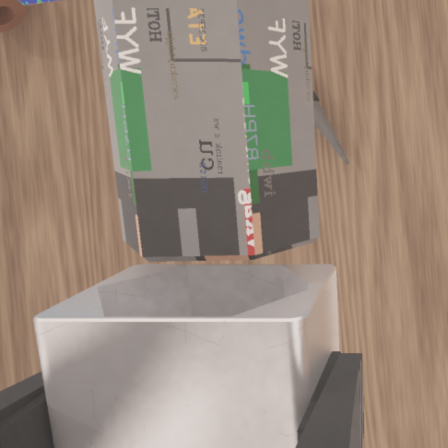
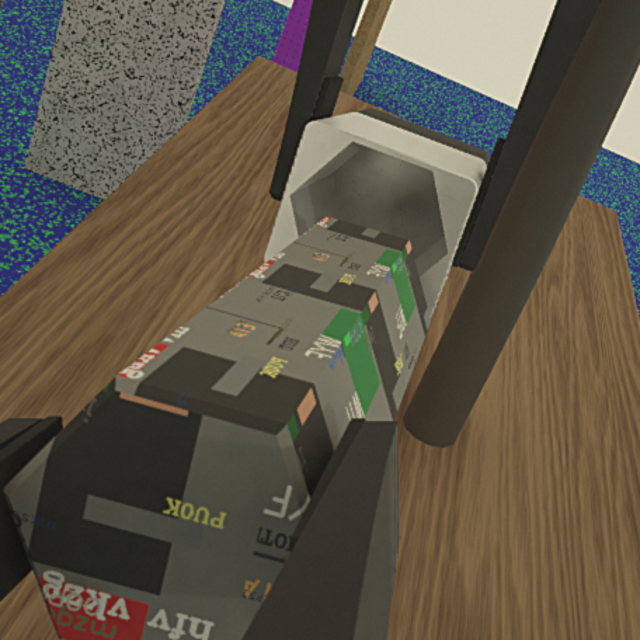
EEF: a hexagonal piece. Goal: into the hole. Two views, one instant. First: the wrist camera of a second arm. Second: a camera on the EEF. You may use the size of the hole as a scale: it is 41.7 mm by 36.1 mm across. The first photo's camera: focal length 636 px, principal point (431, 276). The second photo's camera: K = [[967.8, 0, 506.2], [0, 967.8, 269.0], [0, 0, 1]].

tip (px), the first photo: (222, 243)
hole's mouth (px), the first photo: (206, 287)
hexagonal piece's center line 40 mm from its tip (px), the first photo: (206, 48)
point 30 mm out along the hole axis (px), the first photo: (191, 125)
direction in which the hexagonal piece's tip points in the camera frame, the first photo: [0.00, 0.97, 0.24]
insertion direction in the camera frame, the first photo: [0.00, 0.97, 0.25]
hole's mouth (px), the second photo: (369, 224)
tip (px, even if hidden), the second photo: (350, 296)
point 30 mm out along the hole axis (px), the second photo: (347, 245)
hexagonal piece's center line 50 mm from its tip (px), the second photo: (305, 355)
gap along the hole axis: 5 mm
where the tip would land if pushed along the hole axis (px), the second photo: (354, 291)
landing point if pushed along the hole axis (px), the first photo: (224, 265)
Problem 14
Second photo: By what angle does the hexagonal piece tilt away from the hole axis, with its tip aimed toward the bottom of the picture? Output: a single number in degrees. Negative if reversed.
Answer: 0
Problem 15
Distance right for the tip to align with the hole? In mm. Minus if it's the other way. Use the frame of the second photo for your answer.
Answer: 4
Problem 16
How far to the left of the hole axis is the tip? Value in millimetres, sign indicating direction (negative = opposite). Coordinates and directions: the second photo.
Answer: 4
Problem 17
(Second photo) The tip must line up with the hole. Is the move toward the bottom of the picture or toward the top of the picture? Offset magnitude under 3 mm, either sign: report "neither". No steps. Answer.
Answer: up
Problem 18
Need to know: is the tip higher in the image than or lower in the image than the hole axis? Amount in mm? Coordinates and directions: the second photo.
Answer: lower, 17 mm
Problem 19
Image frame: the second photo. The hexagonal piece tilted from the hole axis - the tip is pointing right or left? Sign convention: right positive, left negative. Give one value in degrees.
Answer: 0
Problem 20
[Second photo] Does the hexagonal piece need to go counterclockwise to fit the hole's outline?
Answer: No
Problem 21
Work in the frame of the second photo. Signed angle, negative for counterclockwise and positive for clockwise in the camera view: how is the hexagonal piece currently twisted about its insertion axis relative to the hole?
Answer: -4°
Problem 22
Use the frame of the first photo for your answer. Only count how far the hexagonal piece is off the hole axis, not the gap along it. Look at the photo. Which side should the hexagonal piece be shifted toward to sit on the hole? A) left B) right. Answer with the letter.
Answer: A
